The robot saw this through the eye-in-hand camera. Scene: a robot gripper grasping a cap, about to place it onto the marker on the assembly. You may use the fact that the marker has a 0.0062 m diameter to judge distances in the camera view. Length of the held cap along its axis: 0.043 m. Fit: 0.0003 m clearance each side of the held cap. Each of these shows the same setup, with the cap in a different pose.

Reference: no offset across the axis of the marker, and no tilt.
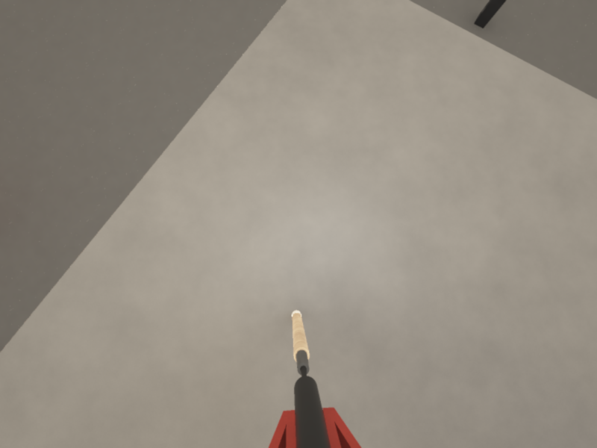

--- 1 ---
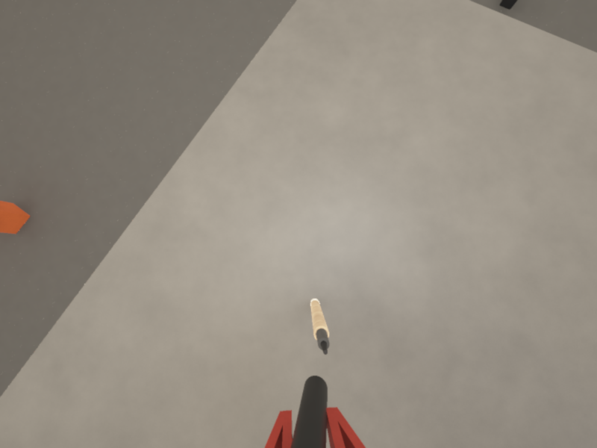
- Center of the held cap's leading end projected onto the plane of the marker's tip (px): (315, 378)

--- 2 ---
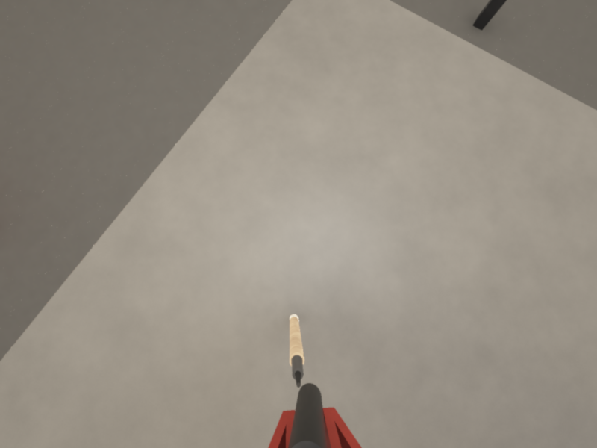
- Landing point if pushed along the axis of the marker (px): (307, 380)

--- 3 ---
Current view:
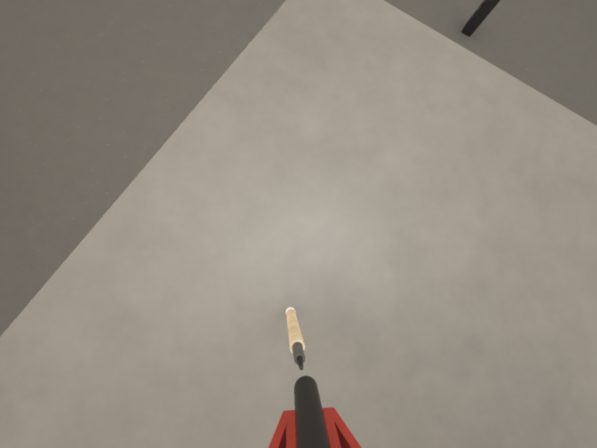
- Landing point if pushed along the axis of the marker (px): (302, 372)

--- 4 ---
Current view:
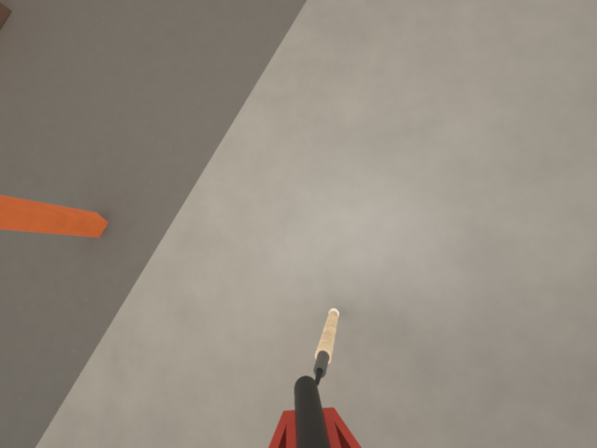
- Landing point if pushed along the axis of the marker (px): (307, 383)

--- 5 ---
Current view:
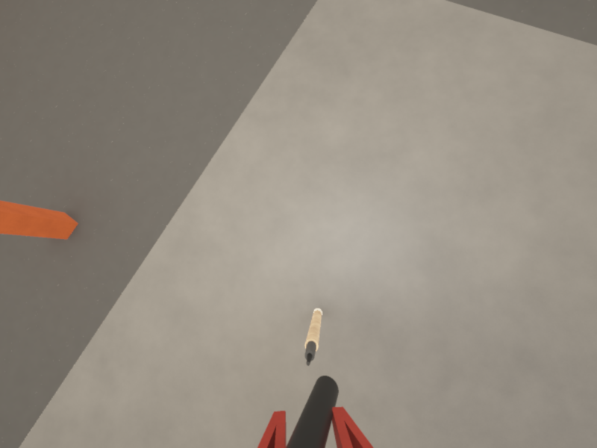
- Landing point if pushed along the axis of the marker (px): (327, 357)

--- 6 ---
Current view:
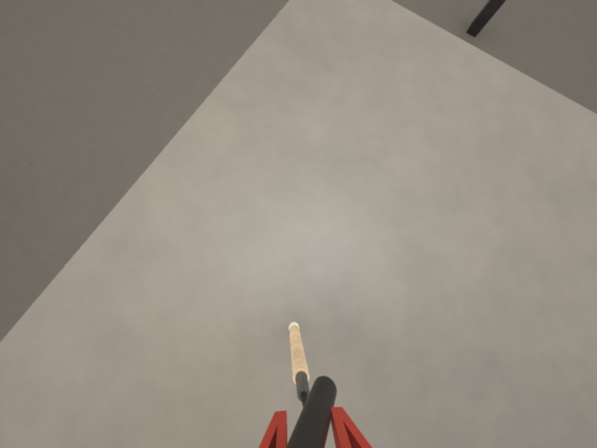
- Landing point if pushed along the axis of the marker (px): (324, 385)

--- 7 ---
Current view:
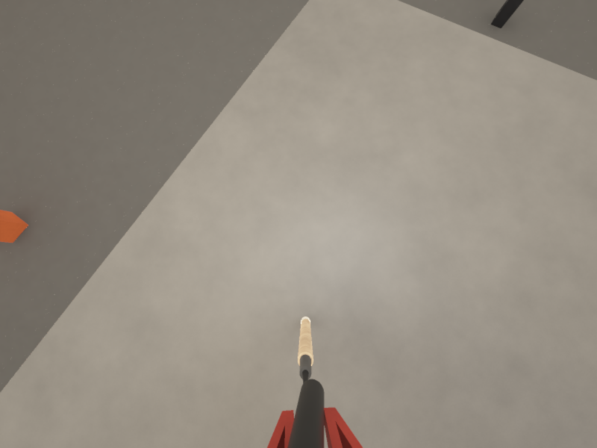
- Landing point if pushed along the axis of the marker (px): (311, 384)
